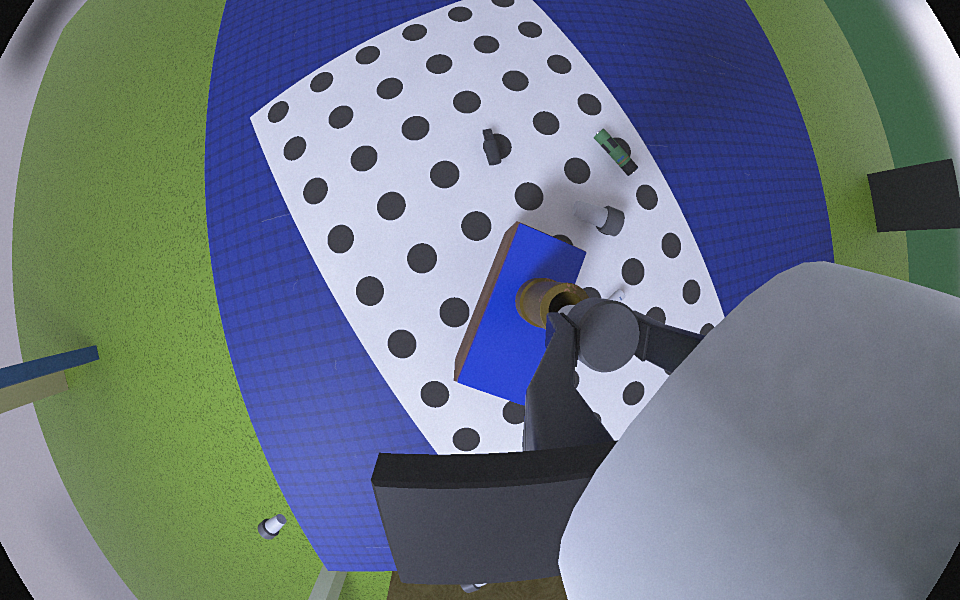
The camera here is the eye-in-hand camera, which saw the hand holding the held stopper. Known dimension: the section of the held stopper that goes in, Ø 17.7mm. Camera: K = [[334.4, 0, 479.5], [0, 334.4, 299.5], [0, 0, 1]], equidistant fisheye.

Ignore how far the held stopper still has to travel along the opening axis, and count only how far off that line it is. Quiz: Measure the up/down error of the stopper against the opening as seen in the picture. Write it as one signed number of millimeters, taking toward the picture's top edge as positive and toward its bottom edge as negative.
-3.9 mm

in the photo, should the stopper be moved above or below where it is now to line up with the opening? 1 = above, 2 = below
1
